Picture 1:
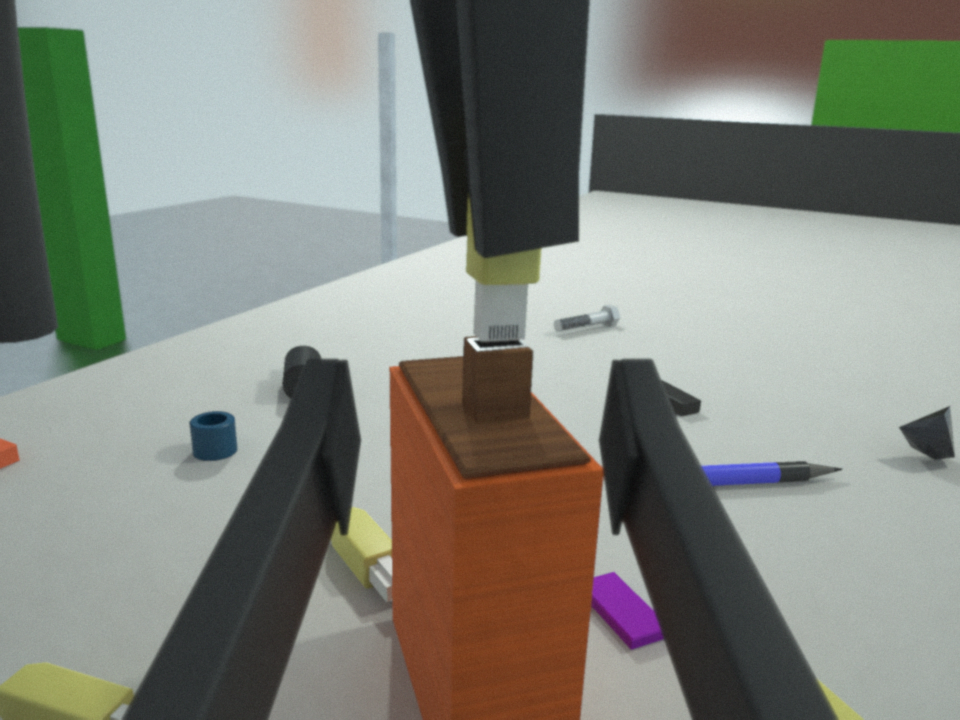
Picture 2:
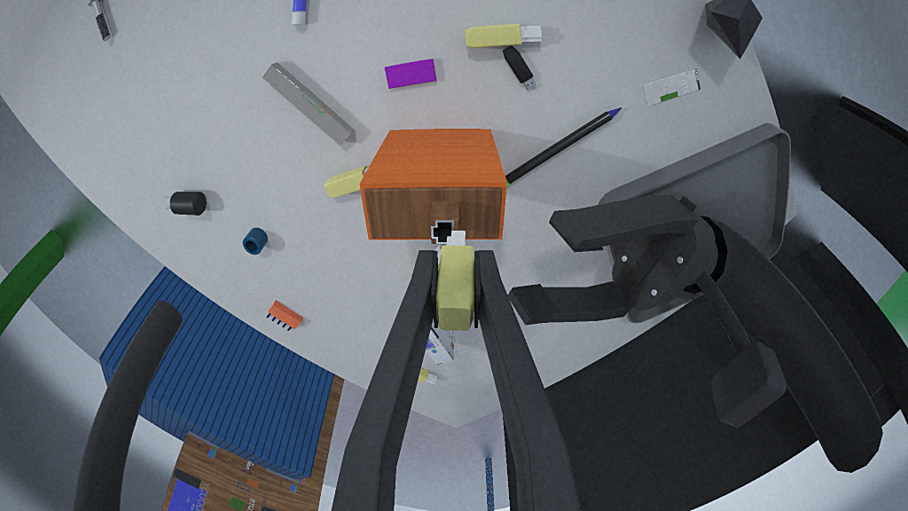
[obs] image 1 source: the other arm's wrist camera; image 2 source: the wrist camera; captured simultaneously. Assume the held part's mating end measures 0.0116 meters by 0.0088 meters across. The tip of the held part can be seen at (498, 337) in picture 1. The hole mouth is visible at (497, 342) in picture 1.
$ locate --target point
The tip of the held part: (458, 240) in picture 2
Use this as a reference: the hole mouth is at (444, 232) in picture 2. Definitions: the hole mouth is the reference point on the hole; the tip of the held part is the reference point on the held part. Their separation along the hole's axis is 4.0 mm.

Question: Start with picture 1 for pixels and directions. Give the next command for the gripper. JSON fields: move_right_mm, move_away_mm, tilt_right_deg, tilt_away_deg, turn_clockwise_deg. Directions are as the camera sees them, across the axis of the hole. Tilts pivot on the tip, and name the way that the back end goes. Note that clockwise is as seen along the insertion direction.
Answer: {"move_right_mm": -0.2, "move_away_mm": 7.2, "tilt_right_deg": -1, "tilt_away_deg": -2, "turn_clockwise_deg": 0}
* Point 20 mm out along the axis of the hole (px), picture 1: (500, 268)
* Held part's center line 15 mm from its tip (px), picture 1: (501, 278)
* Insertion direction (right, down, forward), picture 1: [-0.03, 0.94, 0.35]
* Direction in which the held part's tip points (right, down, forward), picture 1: [-0.04, 0.95, 0.31]
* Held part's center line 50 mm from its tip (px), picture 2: (454, 313)
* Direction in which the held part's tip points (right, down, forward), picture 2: [0.03, -0.58, 0.81]
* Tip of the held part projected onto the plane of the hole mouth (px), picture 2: (458, 235)
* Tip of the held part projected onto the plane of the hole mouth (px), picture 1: (498, 352)
